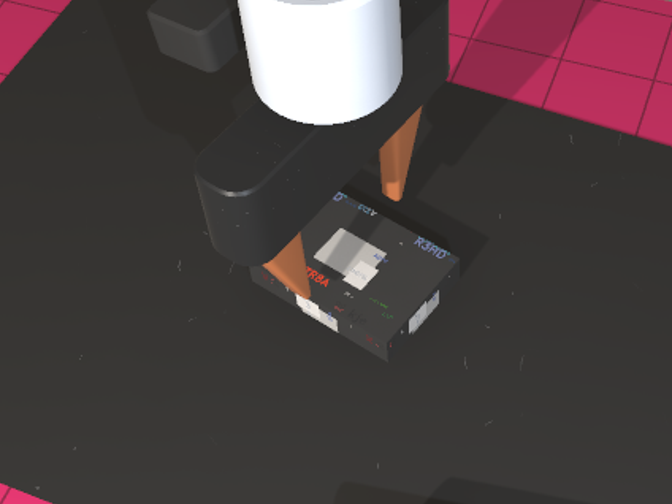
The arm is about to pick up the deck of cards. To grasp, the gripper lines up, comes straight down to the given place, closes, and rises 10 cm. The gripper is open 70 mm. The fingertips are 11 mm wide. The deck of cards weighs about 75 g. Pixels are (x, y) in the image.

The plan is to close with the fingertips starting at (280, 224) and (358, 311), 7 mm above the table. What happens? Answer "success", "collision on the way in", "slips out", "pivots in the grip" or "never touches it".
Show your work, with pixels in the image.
Way in: a finger hits the deck of cards at (366, 298).
Answer: collision on the way in
